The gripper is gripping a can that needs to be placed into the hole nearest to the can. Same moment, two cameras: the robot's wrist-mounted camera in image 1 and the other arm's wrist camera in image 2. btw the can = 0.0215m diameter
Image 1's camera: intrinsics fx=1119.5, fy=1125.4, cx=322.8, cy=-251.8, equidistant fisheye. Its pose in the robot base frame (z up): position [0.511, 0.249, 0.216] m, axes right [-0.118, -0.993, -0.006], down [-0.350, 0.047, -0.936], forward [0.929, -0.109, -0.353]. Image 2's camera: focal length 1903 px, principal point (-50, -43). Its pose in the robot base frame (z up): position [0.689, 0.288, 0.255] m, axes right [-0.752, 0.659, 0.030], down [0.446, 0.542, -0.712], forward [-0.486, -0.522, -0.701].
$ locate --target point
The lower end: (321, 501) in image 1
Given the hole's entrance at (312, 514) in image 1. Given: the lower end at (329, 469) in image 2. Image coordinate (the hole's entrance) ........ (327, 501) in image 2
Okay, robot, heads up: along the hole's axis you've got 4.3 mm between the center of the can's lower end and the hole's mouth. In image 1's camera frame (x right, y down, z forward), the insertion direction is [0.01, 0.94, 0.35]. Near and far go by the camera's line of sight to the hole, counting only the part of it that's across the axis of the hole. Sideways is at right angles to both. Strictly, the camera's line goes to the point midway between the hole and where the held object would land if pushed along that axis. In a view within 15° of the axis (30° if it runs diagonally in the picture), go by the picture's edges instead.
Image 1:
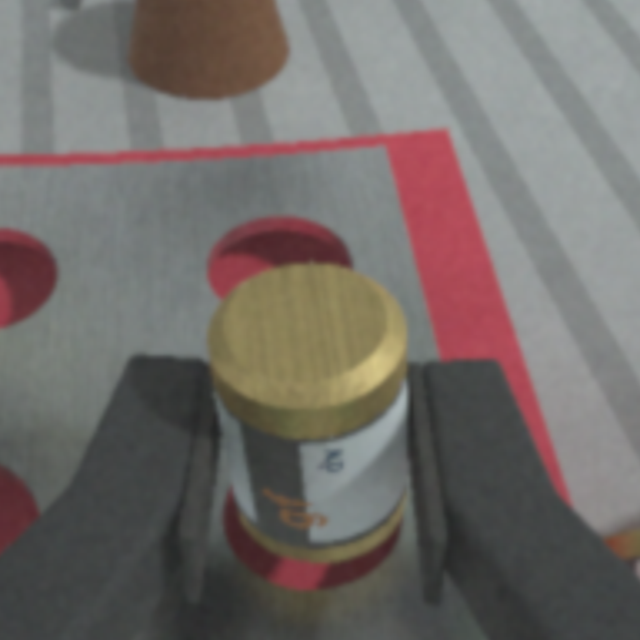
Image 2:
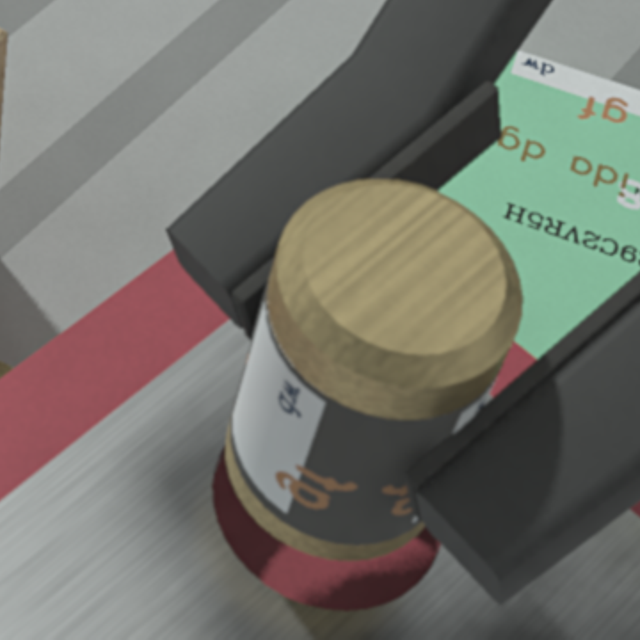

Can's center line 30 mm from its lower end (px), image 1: (308, 359)
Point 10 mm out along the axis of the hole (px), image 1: (311, 476)
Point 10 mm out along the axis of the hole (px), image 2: (344, 450)
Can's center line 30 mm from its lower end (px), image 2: (388, 308)
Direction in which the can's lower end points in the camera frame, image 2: [-0.03, 0.68, 0.74]
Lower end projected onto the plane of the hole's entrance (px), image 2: (321, 490)
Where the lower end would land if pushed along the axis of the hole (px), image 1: (322, 516)

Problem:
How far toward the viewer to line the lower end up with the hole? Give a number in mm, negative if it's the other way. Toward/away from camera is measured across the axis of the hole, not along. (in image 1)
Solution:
-0.4

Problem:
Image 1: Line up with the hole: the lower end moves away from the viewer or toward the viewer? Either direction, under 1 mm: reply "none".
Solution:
none

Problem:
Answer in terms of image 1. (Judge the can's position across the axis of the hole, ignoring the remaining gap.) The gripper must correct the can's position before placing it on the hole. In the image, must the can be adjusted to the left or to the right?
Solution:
To the left

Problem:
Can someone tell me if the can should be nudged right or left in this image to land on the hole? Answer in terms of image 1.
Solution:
It should be nudged left.

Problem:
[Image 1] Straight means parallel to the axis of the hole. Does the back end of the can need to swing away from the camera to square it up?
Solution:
No

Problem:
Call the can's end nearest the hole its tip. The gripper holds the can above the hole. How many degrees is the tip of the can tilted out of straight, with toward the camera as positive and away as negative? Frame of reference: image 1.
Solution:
+2°

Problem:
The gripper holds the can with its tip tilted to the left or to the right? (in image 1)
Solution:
The tip is tilted to the right.

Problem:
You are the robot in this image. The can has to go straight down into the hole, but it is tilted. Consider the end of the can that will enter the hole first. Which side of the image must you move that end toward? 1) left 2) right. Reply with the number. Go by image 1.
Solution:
1

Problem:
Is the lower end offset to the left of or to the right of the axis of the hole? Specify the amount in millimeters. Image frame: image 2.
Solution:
Left, 0.9 mm

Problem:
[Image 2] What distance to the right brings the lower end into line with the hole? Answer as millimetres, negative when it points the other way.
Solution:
0.9
